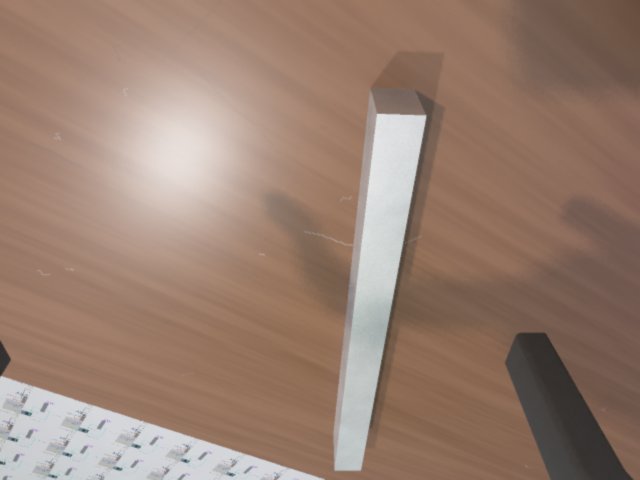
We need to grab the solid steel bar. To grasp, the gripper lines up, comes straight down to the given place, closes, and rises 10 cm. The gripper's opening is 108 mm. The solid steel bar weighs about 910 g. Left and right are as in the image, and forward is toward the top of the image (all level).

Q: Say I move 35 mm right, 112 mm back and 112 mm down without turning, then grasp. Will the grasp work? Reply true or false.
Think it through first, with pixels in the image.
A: Open fingertips: (257, 319) and (458, 321)
Their height above the table: 11 mm
Way in: clear.
The fingers overlap it by 15 mm from their tips.
Width at the pads: 17 mm
Once gripped, the pads press on it head-on.
Weight: about 910 g
Center of mass: (364, 327), 3 mm horizontally from the middle of where it's gripped
The pads can hold that.
Answer: true

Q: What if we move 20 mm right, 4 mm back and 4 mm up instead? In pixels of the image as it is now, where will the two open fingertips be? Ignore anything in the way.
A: (97, 369) and (604, 373)
